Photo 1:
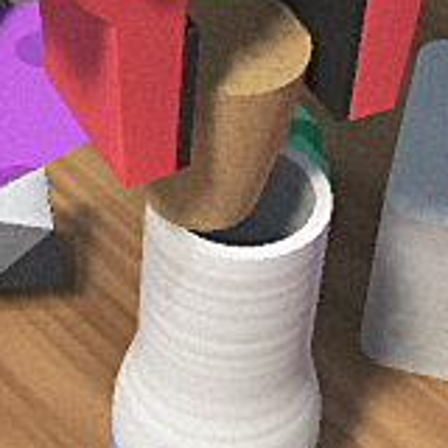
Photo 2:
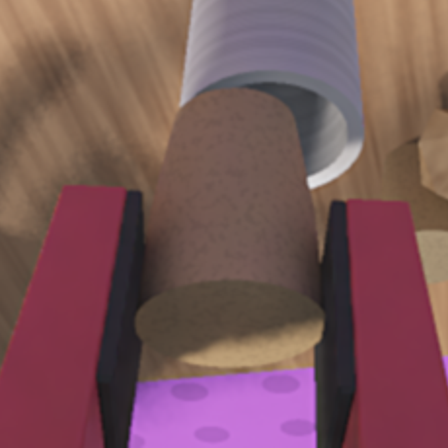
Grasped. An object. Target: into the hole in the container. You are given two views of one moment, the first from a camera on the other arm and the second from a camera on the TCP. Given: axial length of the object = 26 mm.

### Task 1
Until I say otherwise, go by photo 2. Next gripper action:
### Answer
Tilt the object's rear end 5° toward the camera, pivoting on its leading end. Shift the object 4.7 mm right and 2.5 mm away from the camera. Then slide it straight in.
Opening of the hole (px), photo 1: x=239, y=193
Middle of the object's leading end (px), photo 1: x=198, y=186
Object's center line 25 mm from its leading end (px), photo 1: x=226, y=40
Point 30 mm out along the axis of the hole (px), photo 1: x=259, y=6
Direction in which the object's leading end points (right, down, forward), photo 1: [-0.12, 0.73, 0.67]
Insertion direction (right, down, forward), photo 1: [-0.05, 0.78, 0.63]
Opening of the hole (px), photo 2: x=270, y=135
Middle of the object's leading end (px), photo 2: x=234, y=126
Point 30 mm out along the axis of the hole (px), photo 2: x=265, y=363
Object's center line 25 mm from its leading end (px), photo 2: x=230, y=320
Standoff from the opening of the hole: 0.8 mm
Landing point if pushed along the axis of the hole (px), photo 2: x=234, y=121
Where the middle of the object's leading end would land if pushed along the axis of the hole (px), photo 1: x=198, y=191
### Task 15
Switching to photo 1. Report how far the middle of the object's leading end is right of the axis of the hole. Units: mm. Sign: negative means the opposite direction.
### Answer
-5.3
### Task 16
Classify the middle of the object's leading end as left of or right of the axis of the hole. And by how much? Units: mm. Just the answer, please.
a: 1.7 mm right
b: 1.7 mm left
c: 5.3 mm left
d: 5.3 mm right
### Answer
c
